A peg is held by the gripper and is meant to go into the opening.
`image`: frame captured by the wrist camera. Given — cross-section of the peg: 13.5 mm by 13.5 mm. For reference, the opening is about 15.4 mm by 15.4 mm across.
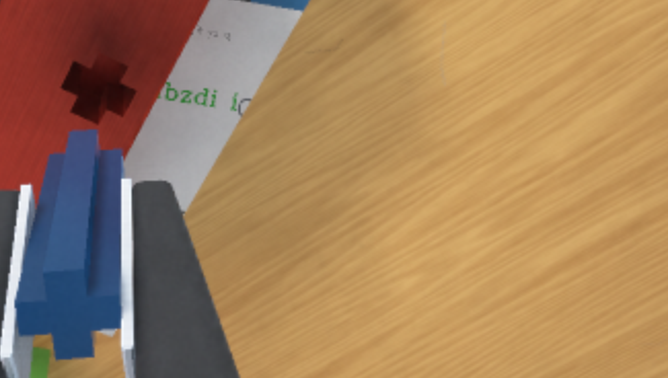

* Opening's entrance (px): [98, 89]
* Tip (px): [87, 164]
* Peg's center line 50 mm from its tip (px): [70, 307]
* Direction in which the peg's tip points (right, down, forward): [-0.06, -0.43, 0.90]
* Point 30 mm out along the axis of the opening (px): [94, 142]
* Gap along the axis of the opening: 33 mm
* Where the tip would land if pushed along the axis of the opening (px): [93, 102]
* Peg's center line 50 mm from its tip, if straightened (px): [71, 320]
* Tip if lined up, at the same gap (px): [93, 148]
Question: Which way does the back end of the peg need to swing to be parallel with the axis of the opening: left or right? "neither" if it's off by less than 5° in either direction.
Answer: neither
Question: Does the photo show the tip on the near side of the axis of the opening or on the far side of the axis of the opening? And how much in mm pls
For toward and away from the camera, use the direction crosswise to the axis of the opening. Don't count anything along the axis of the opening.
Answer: Far side, 3 mm
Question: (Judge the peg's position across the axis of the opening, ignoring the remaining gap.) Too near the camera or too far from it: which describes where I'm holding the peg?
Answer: Too far from it.
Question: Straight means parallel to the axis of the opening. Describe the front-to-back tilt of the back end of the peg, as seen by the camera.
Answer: Leaning toward the camera
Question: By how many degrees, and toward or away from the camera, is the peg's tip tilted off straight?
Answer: 2 degrees, away from the camera.
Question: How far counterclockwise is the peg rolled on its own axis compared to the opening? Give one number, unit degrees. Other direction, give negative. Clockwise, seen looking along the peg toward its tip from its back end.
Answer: 31
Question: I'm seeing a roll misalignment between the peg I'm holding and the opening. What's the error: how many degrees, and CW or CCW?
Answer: 31° CCW
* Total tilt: 2°
